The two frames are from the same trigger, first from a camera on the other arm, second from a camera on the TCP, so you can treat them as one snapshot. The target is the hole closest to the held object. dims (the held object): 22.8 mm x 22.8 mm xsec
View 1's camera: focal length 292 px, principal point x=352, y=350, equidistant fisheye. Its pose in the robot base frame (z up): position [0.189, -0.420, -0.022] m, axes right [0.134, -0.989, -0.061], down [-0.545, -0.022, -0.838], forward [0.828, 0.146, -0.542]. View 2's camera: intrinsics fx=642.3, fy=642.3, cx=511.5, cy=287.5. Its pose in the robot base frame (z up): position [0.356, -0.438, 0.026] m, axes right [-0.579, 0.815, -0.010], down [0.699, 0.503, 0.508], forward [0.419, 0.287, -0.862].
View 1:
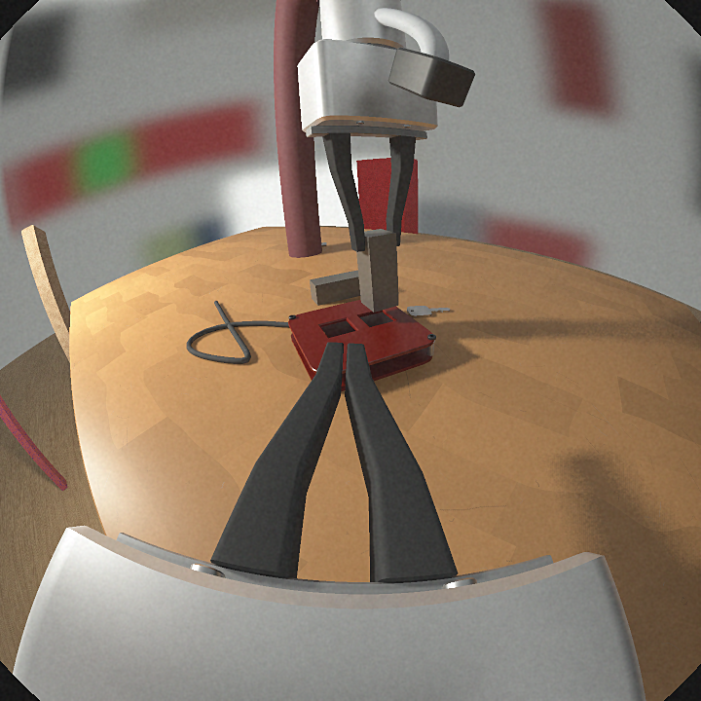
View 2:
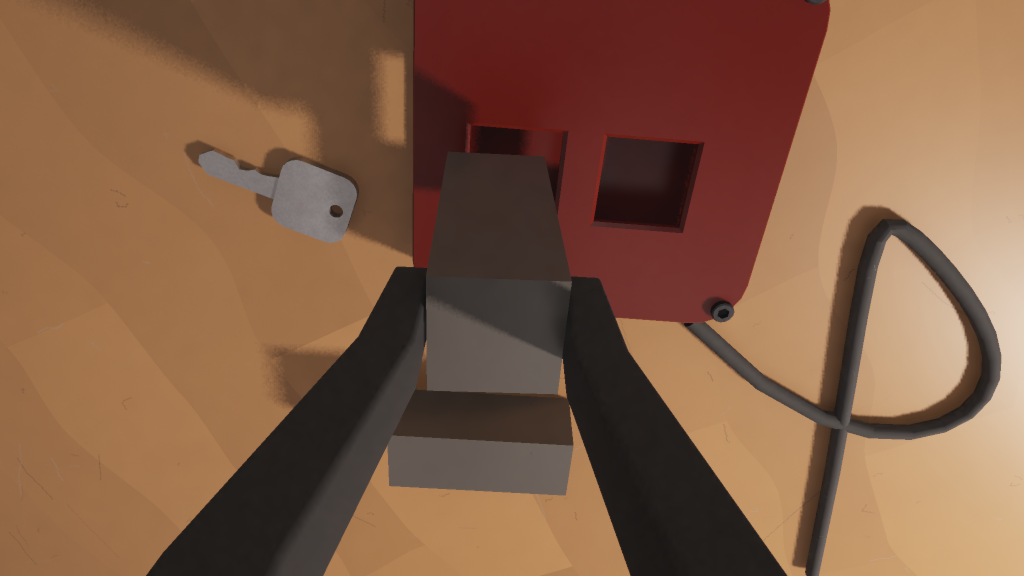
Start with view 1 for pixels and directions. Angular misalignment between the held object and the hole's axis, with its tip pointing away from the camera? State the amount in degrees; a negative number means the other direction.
1
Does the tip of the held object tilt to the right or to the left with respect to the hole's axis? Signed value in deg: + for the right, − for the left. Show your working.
Tip at x=379, y=303
50 mm back along its center line: x=375, y=244
If it were straight, that would be at x=378, y=243
The difference has a component of 2.3 px to the left
At about 1.33 px/mm, that's 2.3 / 1.33 = 1.7 mm
Its back end leans asin(1.7 / 50) = 2° that way, so its tip points to the right
Final answer: 2
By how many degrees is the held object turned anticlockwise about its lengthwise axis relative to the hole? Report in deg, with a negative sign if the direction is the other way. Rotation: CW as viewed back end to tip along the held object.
1
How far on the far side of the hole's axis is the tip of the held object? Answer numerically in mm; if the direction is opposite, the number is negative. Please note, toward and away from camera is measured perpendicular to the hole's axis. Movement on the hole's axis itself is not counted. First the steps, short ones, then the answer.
View 1: tip at x=379, y=303, hole at x=376, y=317
View 2: tip at x=494, y=199, hole at x=513, y=174
Let g be the gap along the axis, d the offset away from view 1's camera, and s the offset to the right in view 1
s ≈ 2.7 mm
In view 1 it looks 11.2 mm out along the axis: 0.89 g + 0.45 d = 11.2
In view 2 it looks 5.9 mm out along the axis: 0.35 g + 0.81 d - 0.48 s = 5.9
Solving: g = 10.4 mm, d = 4.4 mm
Final answer: 4.4
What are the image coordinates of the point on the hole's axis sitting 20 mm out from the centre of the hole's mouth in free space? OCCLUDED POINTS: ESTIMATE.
x=376, y=294
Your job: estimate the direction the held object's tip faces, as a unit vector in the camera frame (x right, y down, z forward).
[0.10, 0.83, 0.55]
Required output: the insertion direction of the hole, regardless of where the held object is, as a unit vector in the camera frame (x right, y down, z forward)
[0.06, 0.84, 0.54]
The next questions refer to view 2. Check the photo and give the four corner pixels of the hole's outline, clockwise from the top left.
x=470, y=126, x=563, y=134, x=553, y=219, x=466, y=212
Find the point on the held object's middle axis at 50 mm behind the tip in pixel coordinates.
x=495, y=309
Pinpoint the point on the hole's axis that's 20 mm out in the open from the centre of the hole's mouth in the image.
x=512, y=205
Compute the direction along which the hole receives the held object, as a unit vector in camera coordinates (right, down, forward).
[0.01, -0.51, 0.86]
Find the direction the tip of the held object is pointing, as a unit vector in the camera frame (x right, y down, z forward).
[-0.03, -0.51, 0.86]
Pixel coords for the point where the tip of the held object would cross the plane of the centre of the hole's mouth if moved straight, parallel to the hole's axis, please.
x=495, y=183
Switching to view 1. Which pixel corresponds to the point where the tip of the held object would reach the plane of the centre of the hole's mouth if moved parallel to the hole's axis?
x=379, y=315
